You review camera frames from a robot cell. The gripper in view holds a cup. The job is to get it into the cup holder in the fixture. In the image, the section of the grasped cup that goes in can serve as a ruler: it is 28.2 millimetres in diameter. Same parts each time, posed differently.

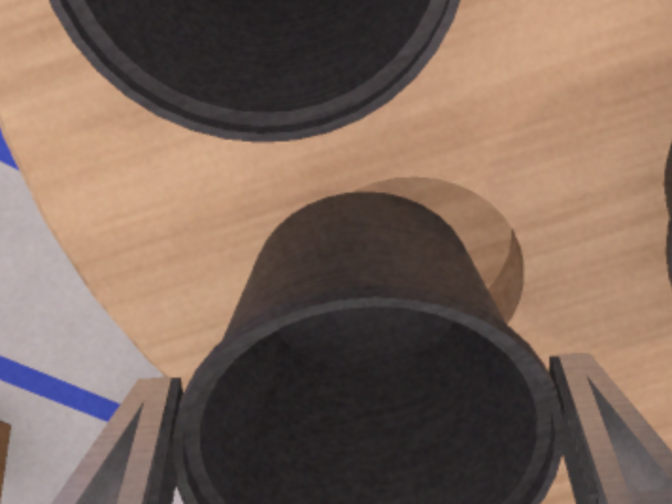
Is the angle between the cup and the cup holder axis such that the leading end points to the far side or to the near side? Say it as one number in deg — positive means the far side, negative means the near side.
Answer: -4.1

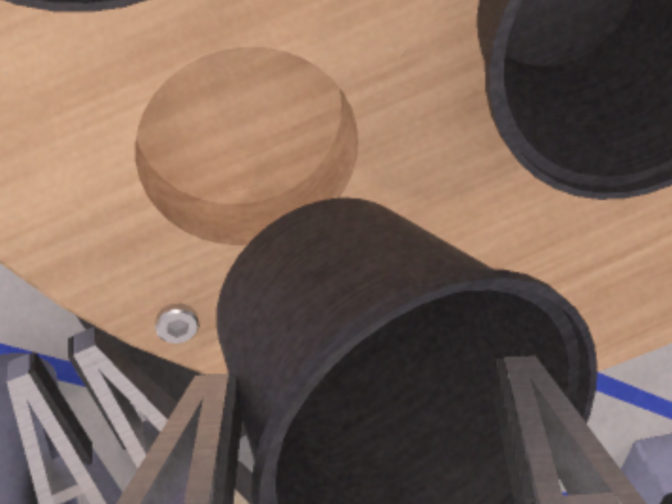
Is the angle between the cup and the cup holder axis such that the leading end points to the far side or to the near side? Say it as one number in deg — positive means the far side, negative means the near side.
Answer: -2.5

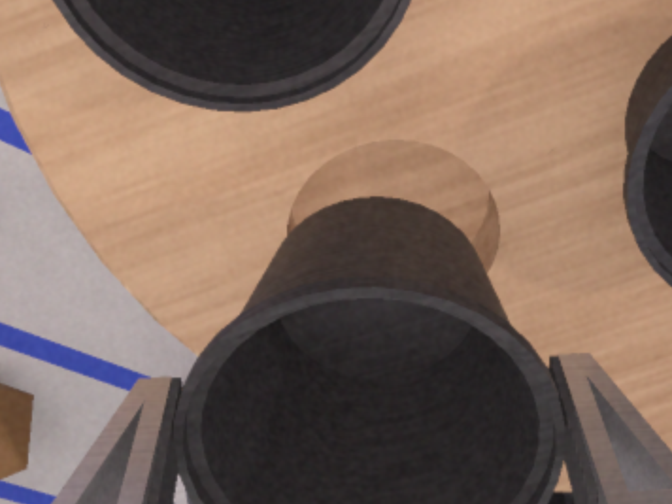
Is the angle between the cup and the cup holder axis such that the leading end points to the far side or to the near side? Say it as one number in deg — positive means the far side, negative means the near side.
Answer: +0.3

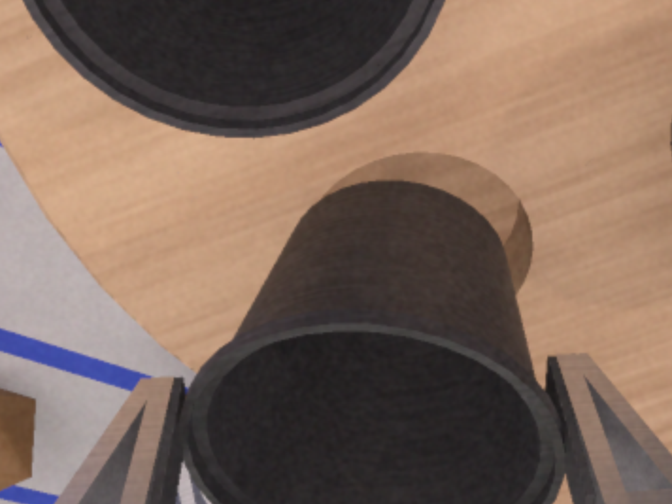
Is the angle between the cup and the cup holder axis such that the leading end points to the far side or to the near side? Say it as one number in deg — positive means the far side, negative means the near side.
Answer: -6.5

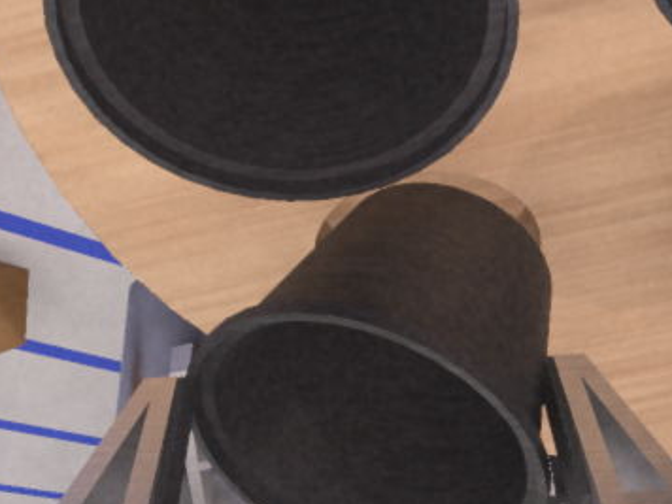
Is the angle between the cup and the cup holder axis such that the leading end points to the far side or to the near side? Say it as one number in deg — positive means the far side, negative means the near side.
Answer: +8.1

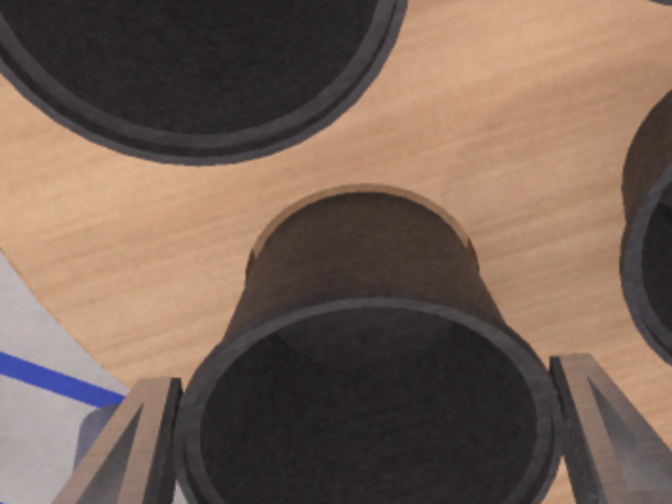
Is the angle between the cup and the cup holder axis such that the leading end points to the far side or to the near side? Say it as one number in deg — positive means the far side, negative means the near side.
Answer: 0.0

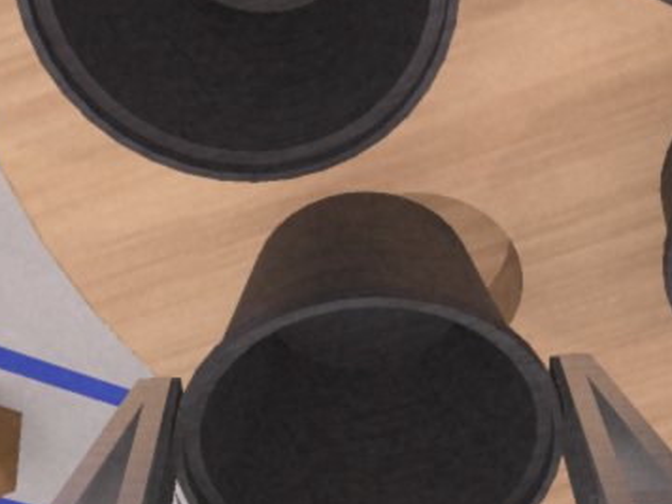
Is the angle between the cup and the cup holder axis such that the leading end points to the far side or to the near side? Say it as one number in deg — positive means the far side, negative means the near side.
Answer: 0.0

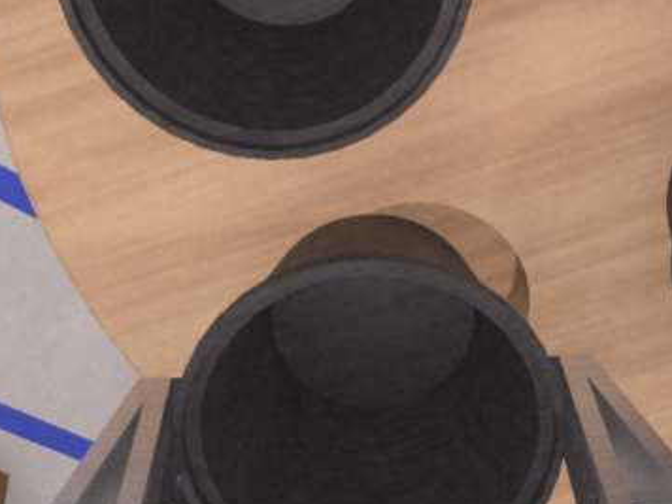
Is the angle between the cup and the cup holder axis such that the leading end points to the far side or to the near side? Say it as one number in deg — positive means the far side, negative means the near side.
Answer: +3.9
